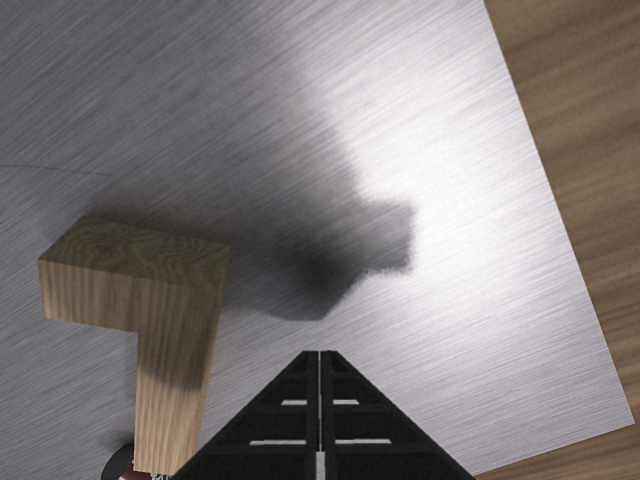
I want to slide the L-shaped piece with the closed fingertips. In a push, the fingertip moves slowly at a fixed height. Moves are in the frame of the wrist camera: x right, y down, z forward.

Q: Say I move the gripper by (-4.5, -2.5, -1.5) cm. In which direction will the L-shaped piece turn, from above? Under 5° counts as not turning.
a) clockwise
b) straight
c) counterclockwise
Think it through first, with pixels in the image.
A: The push goes from (319, 358) to (150, 282).
In the image, it goes mostly left.
The center of mass is at (165, 347). Projected to the push's height, it's at (162, 353).
The push's line passes above the center of mass.
Pushing left, above the center of mass, turns it counterclockwise.
Answer: c
